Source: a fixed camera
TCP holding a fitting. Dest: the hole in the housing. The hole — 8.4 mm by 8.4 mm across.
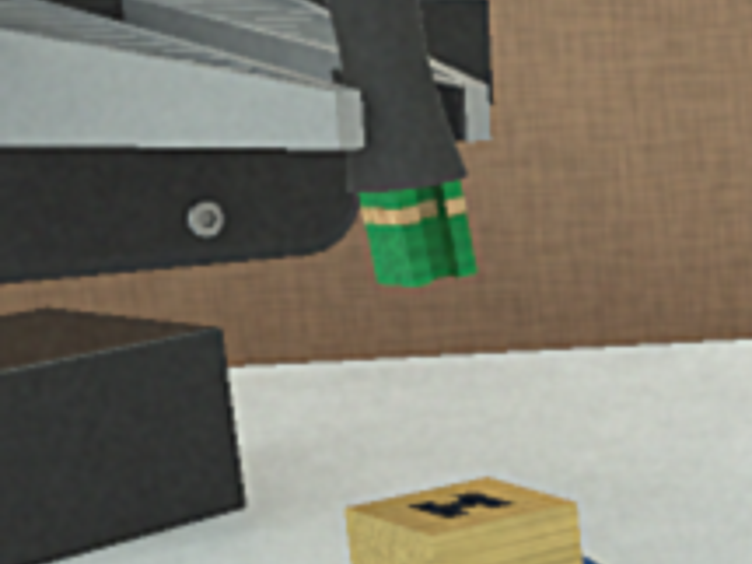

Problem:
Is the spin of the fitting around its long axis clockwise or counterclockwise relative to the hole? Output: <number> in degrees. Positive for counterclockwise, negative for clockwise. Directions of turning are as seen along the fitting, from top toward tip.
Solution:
0
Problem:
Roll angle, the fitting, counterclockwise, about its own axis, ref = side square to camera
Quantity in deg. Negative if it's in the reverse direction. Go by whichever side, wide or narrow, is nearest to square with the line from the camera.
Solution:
29
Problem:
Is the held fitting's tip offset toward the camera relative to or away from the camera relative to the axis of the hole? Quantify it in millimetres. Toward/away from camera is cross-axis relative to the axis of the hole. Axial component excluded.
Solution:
away, 1.3 mm
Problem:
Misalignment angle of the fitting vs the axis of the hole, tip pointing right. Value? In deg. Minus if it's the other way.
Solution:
5
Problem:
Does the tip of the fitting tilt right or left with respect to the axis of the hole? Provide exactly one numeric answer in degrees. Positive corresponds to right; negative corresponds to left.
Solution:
5
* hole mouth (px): (460, 504)
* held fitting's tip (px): (427, 279)
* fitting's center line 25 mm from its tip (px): (381, 44)
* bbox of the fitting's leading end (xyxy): [381, 270, 474, 287]
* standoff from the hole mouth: 25.2 mm
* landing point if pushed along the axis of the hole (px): (452, 502)
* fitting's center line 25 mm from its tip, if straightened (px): (402, 43)
